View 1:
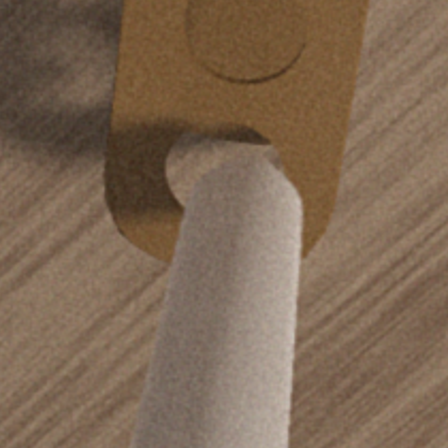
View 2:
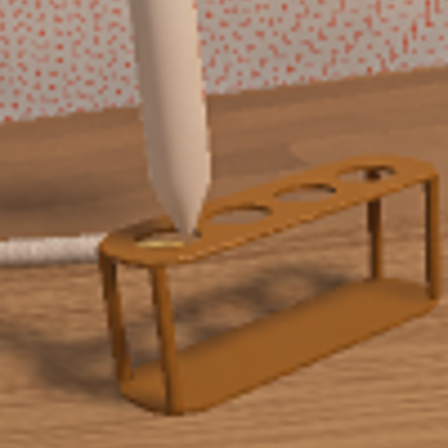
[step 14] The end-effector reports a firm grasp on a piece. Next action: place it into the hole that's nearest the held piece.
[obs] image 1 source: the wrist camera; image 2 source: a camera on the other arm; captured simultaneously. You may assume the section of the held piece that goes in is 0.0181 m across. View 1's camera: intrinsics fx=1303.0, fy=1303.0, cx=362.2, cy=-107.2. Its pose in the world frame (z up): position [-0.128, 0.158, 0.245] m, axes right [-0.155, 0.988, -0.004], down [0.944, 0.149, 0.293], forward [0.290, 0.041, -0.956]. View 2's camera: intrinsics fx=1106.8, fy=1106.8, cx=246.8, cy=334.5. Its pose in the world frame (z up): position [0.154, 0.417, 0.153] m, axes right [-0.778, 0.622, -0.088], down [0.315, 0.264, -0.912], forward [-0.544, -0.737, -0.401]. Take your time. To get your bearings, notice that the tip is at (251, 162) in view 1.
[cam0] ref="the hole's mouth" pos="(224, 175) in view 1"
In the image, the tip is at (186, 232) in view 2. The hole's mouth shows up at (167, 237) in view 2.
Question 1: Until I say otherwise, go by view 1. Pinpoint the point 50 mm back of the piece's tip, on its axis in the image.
(223, 351)
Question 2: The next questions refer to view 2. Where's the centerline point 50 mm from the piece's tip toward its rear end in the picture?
(168, 61)
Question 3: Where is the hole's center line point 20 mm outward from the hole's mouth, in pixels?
(159, 172)
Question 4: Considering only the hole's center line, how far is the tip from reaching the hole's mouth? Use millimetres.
1.6 mm
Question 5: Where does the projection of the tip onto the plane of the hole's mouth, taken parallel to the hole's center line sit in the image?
(186, 237)
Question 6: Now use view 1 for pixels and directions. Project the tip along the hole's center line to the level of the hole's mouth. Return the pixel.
(252, 157)
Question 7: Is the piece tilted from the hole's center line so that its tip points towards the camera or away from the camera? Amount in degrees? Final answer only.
0°
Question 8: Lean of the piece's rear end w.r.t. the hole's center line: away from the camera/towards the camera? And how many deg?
0°
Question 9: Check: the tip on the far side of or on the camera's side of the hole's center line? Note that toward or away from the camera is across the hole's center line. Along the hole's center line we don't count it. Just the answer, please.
camera's side
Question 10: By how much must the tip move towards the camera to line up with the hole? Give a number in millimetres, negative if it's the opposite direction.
-4.3
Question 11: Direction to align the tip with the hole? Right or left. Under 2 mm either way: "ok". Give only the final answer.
left
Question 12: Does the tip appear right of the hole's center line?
yes
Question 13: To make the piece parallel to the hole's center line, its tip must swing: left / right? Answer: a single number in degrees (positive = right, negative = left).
+1
